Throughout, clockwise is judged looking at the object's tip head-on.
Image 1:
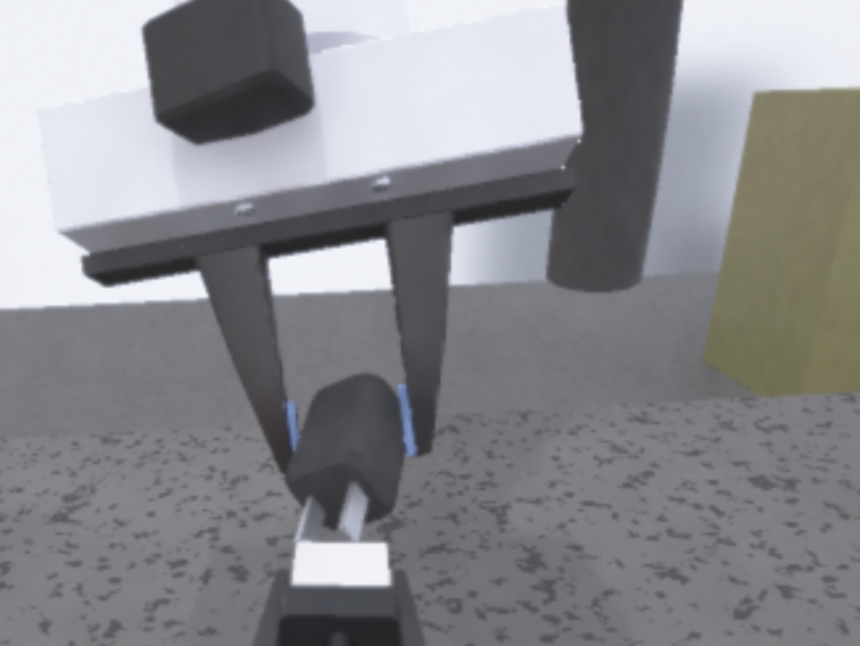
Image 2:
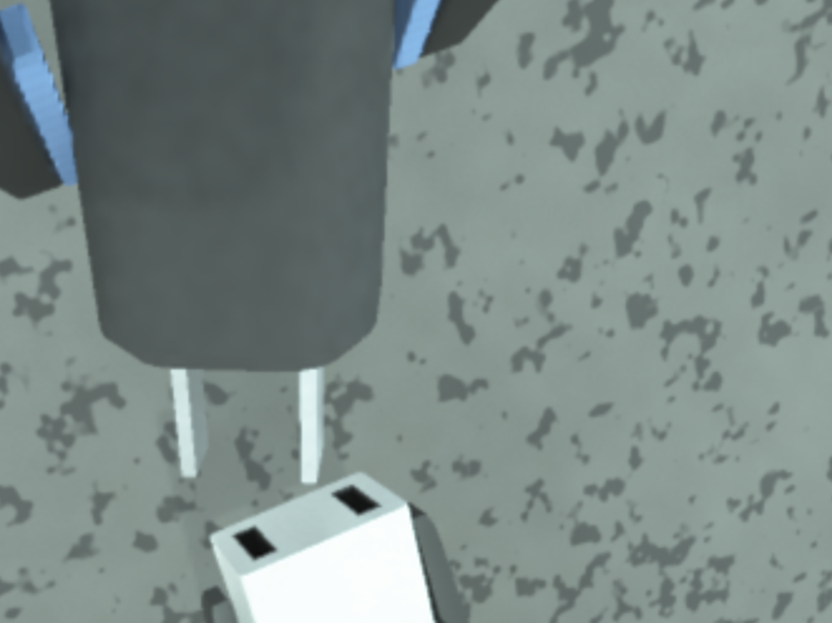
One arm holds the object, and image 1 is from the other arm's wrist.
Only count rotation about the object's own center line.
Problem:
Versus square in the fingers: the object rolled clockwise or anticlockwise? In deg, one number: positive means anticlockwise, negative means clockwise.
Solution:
22
